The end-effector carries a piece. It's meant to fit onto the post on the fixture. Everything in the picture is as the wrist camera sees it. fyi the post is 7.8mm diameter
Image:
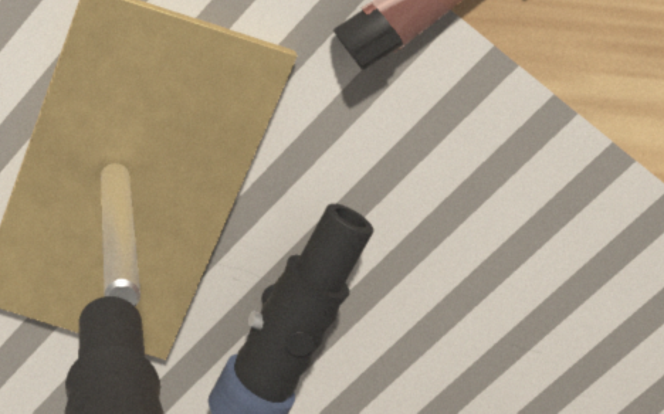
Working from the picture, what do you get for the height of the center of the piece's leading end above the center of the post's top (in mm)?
10

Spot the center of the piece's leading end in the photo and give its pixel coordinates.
(110, 322)

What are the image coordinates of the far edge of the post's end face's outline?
(123, 309)

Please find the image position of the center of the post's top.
(122, 297)

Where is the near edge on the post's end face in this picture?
(121, 285)

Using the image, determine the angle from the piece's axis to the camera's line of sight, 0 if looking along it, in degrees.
35.8

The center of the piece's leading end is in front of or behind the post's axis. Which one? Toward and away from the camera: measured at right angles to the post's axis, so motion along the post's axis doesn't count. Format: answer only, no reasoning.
in front

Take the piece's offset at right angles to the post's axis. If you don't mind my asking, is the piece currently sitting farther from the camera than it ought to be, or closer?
closer

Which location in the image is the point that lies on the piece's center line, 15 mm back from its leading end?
(112, 371)

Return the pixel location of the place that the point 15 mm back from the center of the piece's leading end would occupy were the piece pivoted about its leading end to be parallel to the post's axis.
(112, 371)

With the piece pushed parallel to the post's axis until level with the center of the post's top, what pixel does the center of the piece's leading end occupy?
(109, 293)

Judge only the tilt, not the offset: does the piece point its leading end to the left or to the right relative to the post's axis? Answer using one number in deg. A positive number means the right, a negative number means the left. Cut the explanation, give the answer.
0.0
